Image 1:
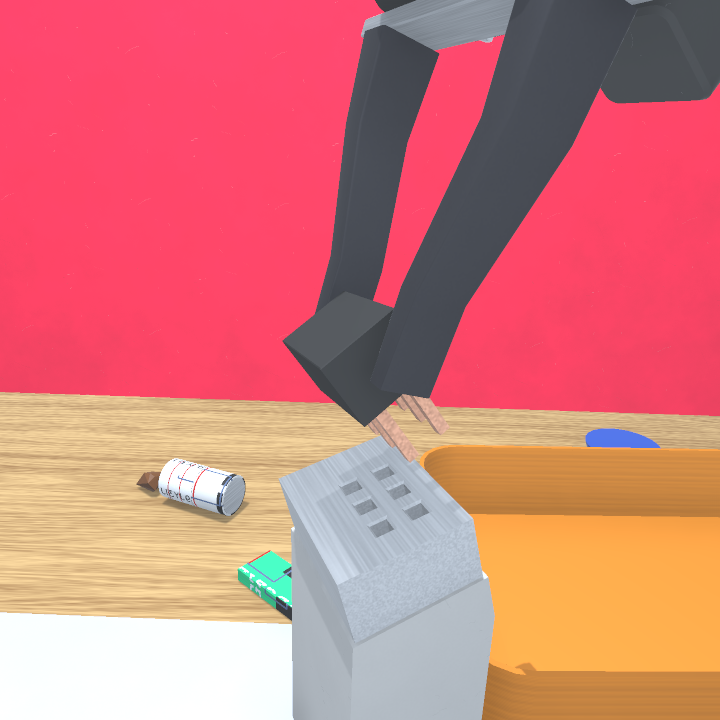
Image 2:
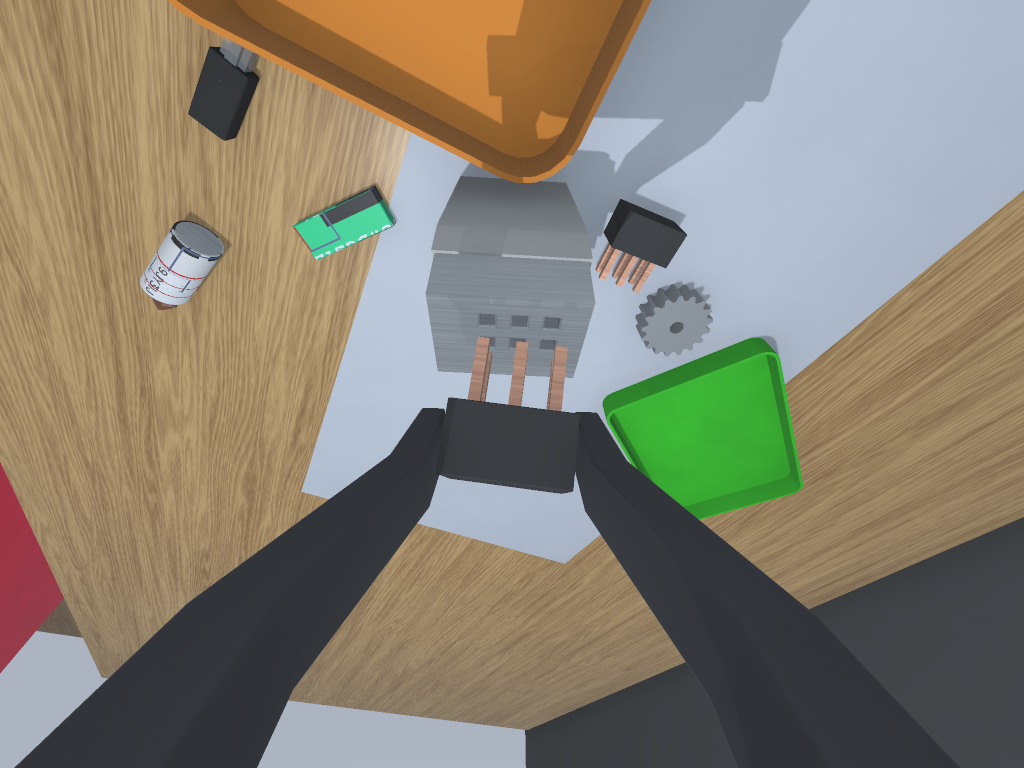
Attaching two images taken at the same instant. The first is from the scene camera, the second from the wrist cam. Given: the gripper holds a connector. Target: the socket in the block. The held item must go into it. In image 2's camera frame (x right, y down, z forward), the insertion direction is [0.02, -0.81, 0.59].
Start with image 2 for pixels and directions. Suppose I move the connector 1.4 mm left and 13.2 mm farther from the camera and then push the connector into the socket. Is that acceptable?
No. Tilt the connector's tail end 7° right and 20° closer to the camera, pivoting on its leading end. Turn it 2° clockwise, as seen from its tail end. Then make that move, and push it straight in.
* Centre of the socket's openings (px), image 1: [382, 497]
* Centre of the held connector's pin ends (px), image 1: [408, 429]
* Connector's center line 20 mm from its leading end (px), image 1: [374, 382]
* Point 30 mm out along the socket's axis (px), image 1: [363, 417]
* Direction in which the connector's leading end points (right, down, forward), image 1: [0.53, 0.74, 0.41]
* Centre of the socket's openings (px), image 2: [518, 334]
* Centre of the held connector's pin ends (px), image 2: [522, 351]
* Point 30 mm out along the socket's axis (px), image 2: [517, 399]
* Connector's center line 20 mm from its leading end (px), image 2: [514, 411]
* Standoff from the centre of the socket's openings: 20.1 mm
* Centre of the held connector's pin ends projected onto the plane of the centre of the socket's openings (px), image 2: [522, 308]
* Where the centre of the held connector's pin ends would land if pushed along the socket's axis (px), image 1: [419, 481]
